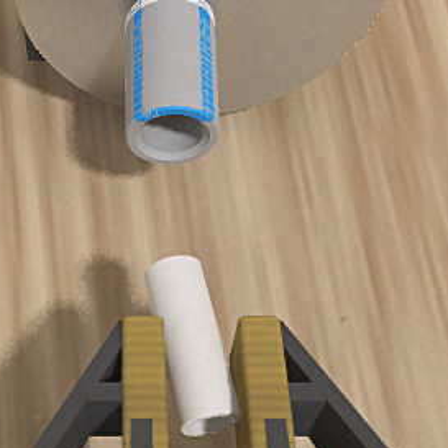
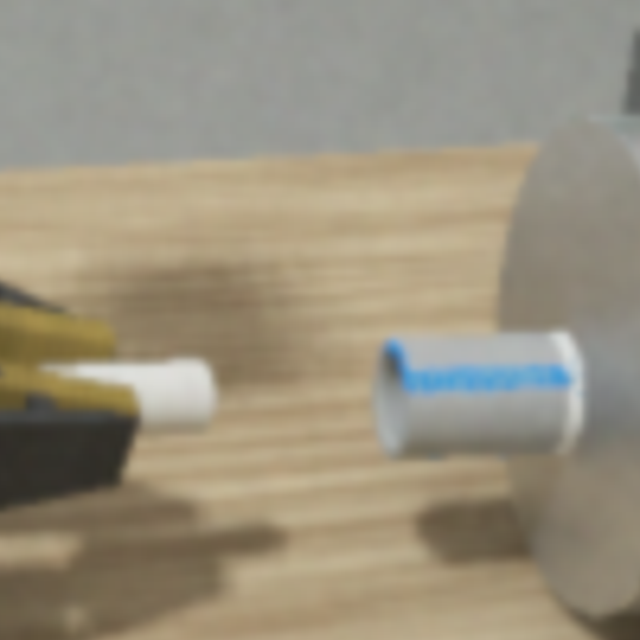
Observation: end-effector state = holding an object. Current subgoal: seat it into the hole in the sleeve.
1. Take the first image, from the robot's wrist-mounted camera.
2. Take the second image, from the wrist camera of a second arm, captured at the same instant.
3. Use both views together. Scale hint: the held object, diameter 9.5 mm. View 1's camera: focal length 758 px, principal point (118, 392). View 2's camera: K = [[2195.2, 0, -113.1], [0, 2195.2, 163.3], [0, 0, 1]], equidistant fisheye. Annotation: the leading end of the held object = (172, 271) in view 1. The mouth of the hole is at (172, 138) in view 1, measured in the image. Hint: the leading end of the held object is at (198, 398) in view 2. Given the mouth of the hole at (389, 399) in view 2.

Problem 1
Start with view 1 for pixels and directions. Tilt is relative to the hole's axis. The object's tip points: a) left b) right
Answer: a
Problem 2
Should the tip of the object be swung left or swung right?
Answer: It should be swung right.
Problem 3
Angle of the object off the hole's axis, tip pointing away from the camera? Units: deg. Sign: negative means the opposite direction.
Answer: 4
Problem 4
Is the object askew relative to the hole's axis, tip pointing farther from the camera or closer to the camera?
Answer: Farther
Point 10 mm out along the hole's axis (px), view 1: (173, 188)
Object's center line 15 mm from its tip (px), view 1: (193, 353)
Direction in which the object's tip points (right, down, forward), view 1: [-0.19, -0.91, 0.38]
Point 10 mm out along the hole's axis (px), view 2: (317, 402)
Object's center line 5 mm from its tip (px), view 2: (163, 399)
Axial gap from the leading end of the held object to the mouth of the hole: 26 mm
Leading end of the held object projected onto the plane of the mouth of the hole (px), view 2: (389, 392)
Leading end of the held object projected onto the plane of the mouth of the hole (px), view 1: (169, 135)
